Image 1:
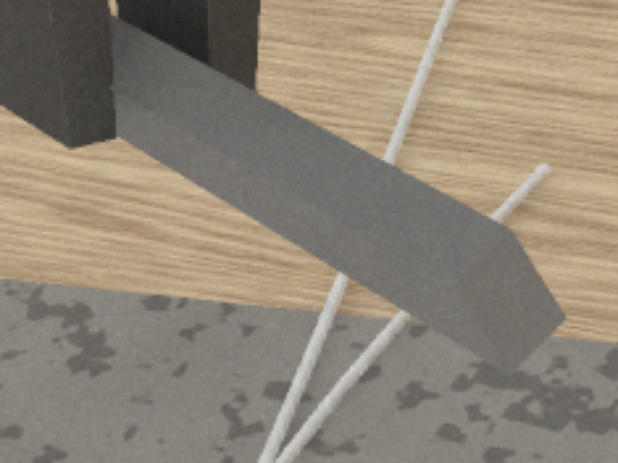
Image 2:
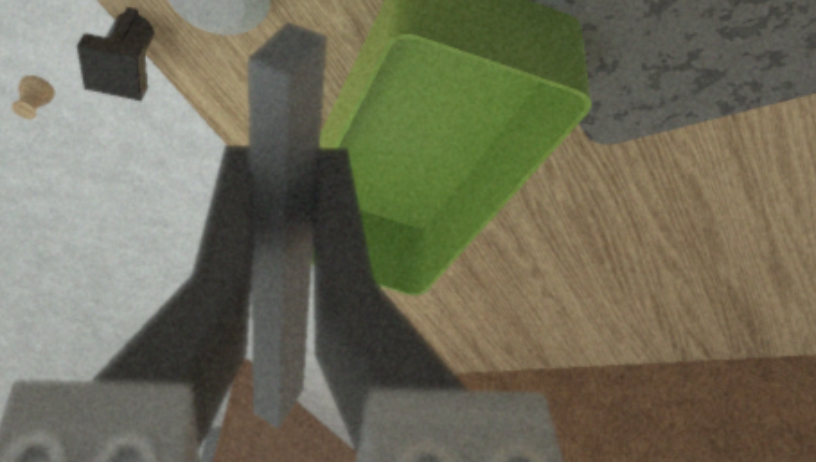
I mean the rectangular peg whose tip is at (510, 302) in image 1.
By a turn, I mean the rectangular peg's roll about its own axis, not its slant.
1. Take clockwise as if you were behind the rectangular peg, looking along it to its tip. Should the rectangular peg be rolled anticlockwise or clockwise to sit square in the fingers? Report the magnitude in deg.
anticlockwise, 30.6 degrees
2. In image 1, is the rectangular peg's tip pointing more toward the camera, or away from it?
toward
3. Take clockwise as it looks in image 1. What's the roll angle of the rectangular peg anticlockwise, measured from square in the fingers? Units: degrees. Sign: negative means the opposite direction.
30.6
